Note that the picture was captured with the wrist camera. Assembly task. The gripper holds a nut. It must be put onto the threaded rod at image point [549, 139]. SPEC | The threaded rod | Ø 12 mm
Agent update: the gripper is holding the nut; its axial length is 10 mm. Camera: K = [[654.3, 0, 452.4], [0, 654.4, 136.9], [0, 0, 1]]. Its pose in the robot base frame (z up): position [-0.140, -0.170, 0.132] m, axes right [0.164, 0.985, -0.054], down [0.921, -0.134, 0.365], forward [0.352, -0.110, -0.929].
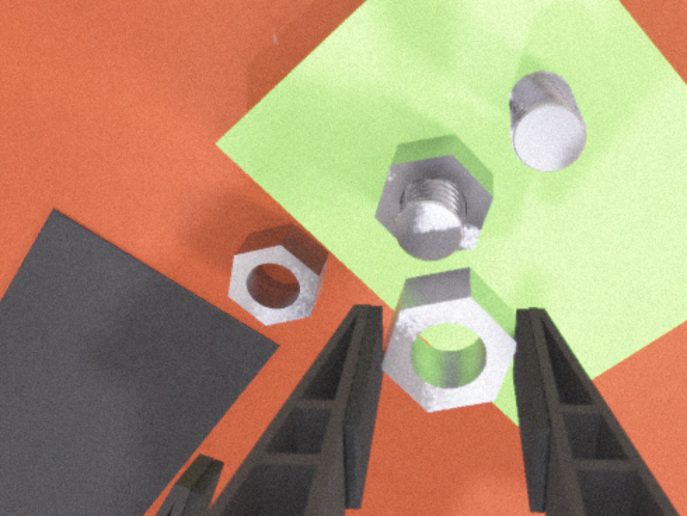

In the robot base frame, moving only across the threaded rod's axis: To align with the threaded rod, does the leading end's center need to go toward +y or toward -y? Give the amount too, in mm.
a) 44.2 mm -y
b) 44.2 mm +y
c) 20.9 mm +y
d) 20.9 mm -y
c
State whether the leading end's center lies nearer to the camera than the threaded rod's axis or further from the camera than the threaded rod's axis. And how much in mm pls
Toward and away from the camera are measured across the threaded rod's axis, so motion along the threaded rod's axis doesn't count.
further, 32.6 mm
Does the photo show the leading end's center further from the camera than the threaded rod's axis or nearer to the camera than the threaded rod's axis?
further
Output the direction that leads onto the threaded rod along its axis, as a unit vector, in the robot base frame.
[0.00, 0.00, -1.00]
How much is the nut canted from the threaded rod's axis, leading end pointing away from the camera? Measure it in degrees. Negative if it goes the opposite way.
4
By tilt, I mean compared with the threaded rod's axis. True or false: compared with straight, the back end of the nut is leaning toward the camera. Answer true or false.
true
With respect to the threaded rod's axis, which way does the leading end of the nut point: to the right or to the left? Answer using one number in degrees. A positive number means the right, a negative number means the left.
-3
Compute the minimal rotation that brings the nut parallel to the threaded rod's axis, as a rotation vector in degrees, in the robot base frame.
[4, 4, 0]
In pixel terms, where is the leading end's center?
[449, 320]
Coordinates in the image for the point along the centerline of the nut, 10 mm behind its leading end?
[448, 355]
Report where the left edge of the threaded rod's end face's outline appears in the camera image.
[512, 140]
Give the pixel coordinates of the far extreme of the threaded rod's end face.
[549, 173]
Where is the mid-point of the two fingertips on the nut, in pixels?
[448, 340]
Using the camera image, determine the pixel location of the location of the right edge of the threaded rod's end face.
[586, 138]
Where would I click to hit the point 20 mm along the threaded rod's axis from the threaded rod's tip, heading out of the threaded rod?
[562, 197]
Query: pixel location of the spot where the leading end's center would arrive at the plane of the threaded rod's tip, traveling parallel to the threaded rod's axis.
[450, 313]
